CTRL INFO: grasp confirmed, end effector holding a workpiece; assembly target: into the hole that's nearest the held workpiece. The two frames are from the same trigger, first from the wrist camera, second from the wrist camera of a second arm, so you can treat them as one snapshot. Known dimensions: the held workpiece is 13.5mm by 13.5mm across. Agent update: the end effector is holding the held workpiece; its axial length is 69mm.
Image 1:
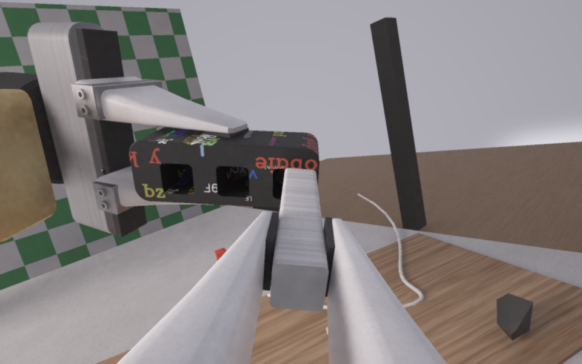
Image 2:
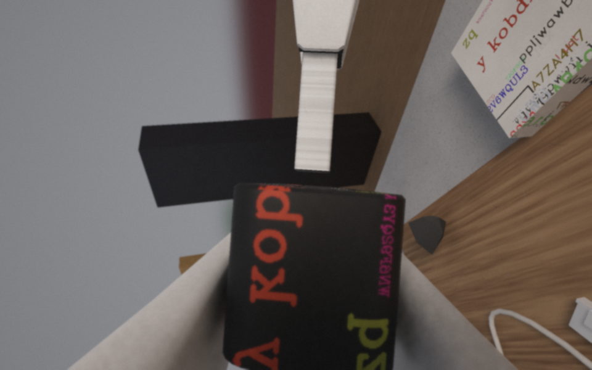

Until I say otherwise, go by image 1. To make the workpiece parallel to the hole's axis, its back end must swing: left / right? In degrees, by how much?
2 degrees left

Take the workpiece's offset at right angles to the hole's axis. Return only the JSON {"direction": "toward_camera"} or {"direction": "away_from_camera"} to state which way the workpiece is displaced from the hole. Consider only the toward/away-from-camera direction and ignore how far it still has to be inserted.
{"direction": "toward_camera"}

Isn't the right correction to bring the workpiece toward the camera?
No

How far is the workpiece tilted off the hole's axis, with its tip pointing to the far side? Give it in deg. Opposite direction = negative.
0
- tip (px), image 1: (299, 183)
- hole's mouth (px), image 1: (289, 184)
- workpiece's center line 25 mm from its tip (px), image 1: (299, 208)
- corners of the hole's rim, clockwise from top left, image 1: (272, 168), (306, 169), (305, 200), (272, 198)
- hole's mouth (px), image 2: (320, 186)
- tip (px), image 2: (312, 171)
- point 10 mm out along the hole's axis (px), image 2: (322, 160)
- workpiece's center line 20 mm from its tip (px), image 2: (316, 121)
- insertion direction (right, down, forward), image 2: [-0.07, 1.00, 0.01]
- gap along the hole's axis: 6.0 mm
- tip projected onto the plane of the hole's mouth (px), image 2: (311, 185)
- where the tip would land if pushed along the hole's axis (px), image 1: (299, 178)
